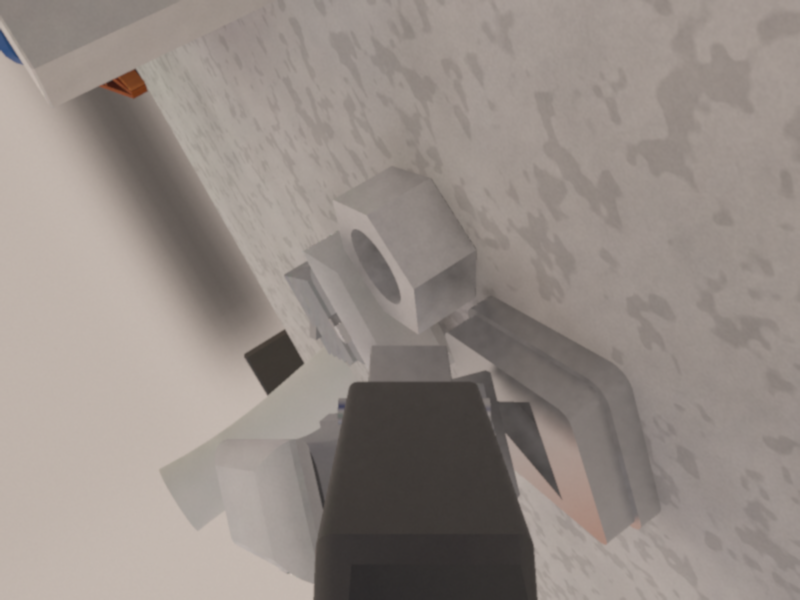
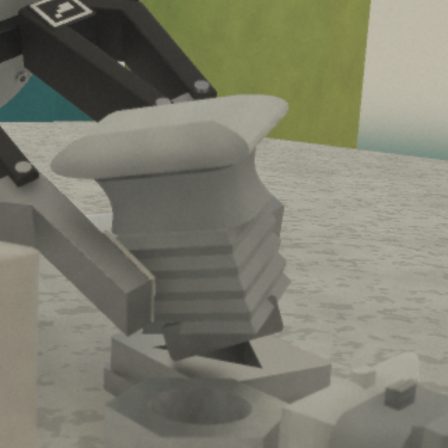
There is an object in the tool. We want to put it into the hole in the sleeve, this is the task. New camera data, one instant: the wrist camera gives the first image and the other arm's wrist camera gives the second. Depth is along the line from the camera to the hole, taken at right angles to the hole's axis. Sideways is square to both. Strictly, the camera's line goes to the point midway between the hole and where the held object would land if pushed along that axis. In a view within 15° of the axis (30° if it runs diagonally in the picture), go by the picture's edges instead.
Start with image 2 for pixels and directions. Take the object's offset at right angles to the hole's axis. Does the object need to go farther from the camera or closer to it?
Farther from the camera, by 5.7 mm.
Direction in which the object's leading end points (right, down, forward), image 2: [0.25, 0.86, 0.44]
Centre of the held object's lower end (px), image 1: (486, 433)
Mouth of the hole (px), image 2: (219, 348)
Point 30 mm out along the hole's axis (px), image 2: (226, 248)
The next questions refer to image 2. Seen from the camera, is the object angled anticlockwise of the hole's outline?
Yes
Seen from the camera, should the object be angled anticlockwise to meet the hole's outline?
No
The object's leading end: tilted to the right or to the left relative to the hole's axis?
Right
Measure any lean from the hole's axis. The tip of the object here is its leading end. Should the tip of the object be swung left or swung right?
It should be swung left.
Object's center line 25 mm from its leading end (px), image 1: (401, 459)
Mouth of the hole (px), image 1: (521, 434)
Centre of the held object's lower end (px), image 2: (224, 331)
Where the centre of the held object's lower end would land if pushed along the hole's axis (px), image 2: (223, 355)
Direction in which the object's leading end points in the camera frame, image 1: [0.88, -0.18, 0.44]
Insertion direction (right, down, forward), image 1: [0.81, -0.52, 0.26]
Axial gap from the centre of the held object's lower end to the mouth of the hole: 7.0 mm
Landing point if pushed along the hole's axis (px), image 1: (507, 418)
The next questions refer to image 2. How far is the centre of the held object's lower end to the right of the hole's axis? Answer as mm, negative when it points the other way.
1.2
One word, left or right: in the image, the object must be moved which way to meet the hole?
left
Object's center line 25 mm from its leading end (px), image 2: (202, 254)
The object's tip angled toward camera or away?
away
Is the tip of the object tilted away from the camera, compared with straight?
Yes
